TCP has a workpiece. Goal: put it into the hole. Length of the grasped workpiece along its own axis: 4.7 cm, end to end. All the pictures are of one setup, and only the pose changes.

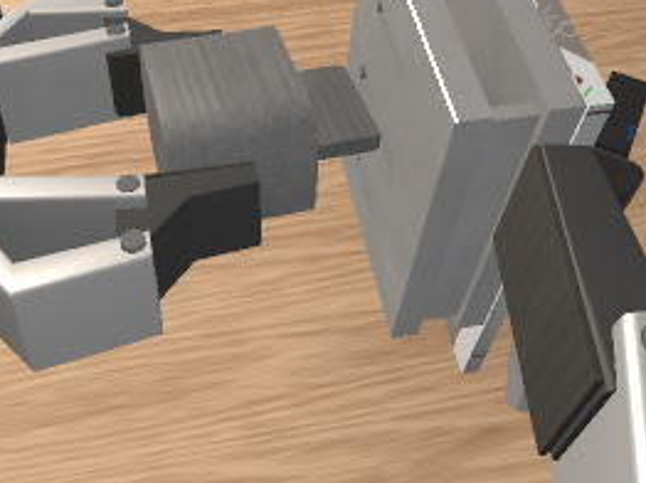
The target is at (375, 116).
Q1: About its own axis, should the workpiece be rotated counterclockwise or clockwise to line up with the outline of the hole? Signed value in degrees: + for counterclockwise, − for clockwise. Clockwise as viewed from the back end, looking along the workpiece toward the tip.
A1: -11
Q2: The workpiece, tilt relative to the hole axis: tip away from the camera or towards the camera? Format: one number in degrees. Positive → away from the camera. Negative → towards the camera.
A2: +4
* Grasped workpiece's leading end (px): (360, 104)
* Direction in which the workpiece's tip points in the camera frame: [0.97, -0.17, 0.16]

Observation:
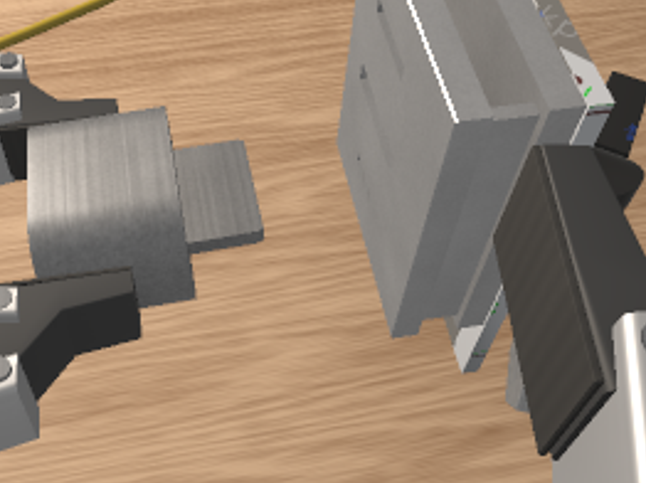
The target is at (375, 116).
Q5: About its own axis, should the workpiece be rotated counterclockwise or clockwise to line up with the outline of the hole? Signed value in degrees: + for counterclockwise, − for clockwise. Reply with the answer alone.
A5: -4
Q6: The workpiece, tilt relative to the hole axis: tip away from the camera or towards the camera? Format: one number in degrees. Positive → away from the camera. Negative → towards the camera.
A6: -2
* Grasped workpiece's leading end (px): (253, 188)
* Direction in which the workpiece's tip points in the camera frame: [0.98, -0.16, 0.07]
